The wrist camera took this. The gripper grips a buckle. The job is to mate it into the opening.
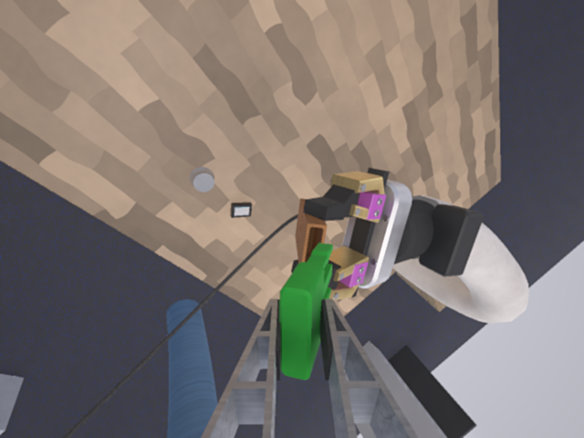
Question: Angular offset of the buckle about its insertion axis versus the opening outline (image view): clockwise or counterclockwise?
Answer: counterclockwise

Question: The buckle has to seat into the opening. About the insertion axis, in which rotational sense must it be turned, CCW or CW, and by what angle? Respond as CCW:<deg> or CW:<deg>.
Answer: CW:7

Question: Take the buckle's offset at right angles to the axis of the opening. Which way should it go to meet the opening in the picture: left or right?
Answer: Left

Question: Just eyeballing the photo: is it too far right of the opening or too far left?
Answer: It's too far right.

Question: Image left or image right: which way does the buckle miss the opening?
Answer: Image right

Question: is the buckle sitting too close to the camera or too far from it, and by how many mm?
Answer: too close to the camera, 3.6 mm

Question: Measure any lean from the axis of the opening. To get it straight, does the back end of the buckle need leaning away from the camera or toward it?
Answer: Away from the camera

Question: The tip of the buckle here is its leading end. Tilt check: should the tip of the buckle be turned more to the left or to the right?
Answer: left

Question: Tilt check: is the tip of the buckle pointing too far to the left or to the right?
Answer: right

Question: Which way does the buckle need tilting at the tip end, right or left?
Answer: Left
